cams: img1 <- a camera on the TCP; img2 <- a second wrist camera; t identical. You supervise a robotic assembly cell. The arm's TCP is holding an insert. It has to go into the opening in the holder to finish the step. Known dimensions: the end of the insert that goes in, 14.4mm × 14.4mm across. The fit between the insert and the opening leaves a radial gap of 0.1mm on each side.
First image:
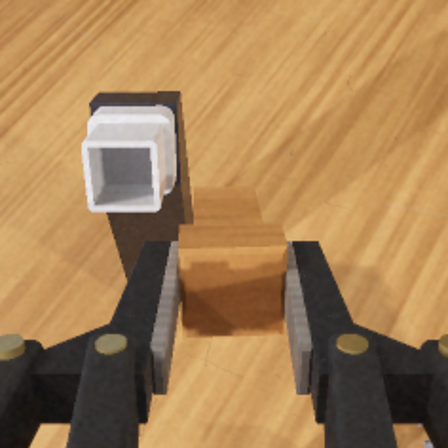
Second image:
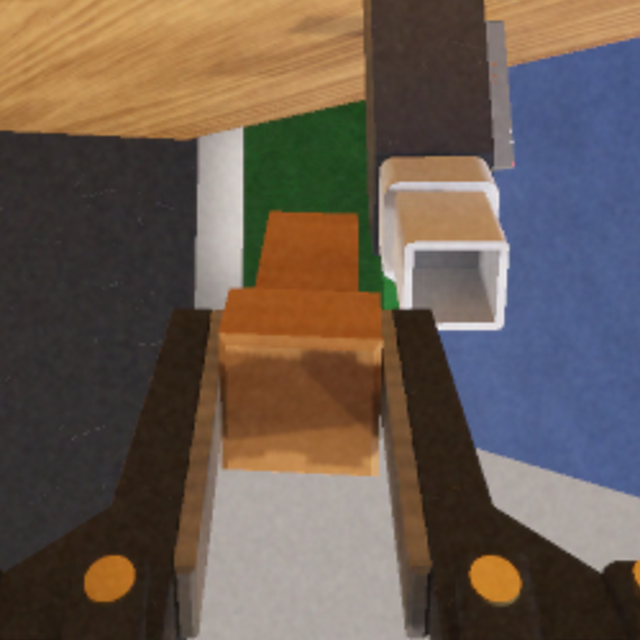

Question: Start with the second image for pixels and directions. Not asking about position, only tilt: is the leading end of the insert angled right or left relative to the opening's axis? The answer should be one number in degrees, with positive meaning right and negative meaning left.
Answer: 3

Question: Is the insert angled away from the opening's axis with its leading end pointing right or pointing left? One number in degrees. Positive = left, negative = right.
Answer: -3

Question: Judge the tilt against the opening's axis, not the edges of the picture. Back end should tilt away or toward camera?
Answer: away

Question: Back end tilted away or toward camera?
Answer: toward

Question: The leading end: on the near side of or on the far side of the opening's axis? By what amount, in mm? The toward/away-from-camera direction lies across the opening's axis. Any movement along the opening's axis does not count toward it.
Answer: 12.3 mm to the near side

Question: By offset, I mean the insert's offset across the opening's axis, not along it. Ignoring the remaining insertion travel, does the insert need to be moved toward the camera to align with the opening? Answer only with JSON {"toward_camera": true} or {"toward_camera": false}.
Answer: {"toward_camera": false}

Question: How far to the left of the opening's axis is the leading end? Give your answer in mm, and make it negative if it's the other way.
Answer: 22.7

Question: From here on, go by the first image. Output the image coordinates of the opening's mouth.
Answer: (121, 177)

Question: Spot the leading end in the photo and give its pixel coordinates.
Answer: (224, 214)

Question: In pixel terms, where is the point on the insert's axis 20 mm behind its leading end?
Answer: (228, 254)

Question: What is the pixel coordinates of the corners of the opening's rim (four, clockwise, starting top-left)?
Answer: (87, 147), (150, 146), (154, 205), (94, 206)

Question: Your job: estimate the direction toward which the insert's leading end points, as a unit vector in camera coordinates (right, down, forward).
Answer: [-0.06, -0.49, 0.87]

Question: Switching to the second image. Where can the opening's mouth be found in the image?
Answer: (455, 286)

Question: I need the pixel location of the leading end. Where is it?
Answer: (313, 252)

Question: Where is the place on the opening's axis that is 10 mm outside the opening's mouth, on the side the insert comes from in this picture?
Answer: (465, 325)

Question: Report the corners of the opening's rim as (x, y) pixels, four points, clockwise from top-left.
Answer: (413, 249), (500, 249), (495, 322), (411, 323)

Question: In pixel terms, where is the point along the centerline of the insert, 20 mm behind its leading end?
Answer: (306, 327)

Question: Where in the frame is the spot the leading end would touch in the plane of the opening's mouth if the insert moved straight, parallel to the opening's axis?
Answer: (313, 243)

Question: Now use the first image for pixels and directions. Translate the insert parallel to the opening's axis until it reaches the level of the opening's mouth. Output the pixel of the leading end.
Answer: (224, 210)
